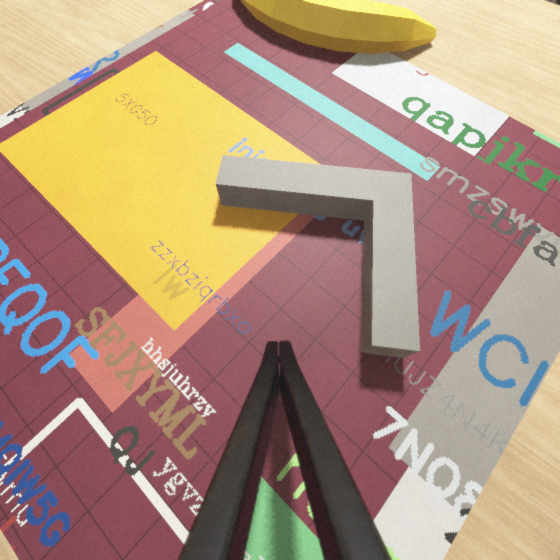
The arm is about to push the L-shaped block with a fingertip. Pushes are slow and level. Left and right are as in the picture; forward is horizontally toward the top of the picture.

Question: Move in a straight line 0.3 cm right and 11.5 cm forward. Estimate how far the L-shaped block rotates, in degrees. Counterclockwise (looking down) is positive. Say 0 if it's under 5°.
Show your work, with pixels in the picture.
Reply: The push goes from (278, 356) to (284, 158).
In the picture, it goes mostly up.
The center of mass is at (341, 223).
The push's line passes left of the center of mass.
Pushing up, left of the center of mass, turns it clockwise.
Answer: -28
